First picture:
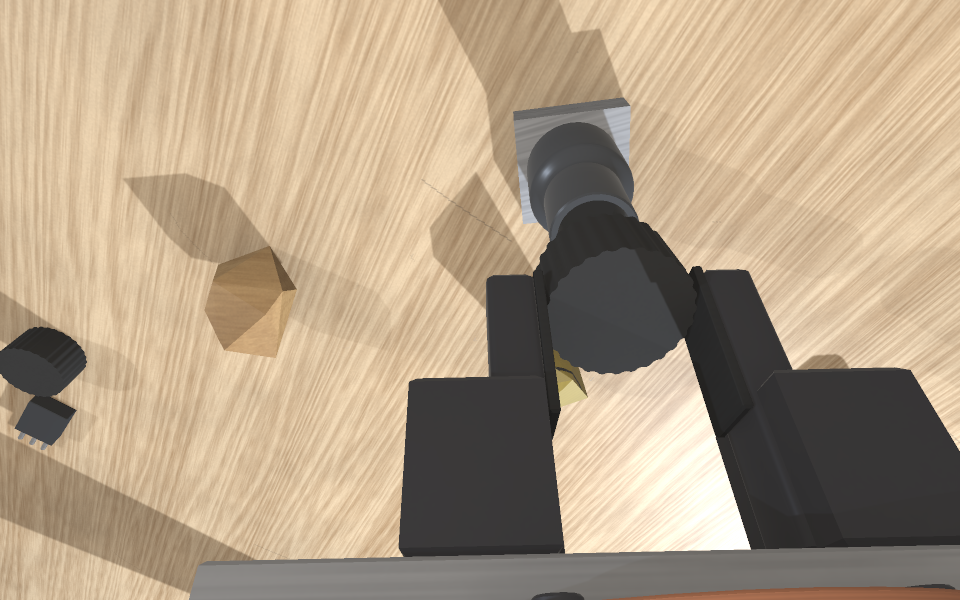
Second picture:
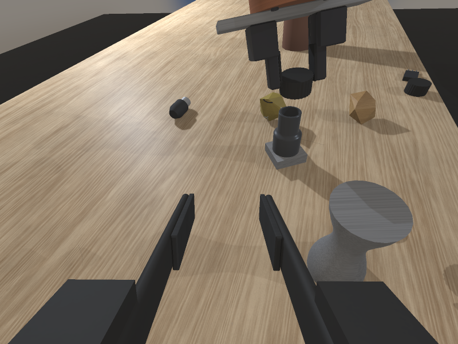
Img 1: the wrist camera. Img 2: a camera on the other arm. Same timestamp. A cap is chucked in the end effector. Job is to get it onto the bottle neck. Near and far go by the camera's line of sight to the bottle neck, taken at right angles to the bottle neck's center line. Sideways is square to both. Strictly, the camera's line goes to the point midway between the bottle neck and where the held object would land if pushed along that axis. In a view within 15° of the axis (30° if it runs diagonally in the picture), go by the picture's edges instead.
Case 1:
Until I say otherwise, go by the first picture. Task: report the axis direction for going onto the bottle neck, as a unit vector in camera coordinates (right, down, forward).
[0.05, -0.55, 0.83]
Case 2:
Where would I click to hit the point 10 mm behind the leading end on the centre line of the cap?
(614, 303)
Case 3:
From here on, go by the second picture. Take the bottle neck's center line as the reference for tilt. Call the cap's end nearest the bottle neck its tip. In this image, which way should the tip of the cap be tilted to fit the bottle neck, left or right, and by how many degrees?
Left, 3 degrees
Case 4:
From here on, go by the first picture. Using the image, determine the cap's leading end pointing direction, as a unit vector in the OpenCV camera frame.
[-0.01, -0.52, 0.85]
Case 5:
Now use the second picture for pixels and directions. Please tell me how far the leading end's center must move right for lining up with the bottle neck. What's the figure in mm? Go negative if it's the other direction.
-1.9
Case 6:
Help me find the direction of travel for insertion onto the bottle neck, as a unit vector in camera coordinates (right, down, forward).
[0.08, 0.70, 0.71]
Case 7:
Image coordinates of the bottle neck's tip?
(290, 111)
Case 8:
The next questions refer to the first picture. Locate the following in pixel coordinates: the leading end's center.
(601, 275)
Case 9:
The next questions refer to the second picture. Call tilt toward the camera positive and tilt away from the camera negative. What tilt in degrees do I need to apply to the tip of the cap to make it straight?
+3°
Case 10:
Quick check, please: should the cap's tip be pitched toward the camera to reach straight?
Yes
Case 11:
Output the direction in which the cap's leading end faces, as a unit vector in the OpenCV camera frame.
[0.14, 0.66, 0.74]
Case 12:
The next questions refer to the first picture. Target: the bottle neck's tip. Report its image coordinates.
(594, 234)
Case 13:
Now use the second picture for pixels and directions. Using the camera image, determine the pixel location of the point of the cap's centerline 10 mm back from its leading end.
(296, 79)
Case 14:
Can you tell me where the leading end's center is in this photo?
(295, 91)
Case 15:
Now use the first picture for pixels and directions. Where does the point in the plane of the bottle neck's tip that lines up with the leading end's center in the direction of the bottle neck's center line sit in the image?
(587, 230)
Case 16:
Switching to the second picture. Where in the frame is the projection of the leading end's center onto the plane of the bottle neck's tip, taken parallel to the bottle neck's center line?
(292, 112)
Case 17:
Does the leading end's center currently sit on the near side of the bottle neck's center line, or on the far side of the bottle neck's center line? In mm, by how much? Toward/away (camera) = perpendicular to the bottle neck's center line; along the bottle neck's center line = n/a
0.3 mm to the near side
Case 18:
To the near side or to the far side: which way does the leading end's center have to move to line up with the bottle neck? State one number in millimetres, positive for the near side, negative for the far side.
-0.3
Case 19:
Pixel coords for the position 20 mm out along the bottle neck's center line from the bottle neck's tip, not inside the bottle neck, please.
(292, 90)
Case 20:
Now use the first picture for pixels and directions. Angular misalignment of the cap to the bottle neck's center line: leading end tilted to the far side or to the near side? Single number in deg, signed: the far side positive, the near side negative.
1
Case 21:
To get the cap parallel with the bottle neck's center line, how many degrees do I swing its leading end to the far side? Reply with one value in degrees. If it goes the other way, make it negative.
-1
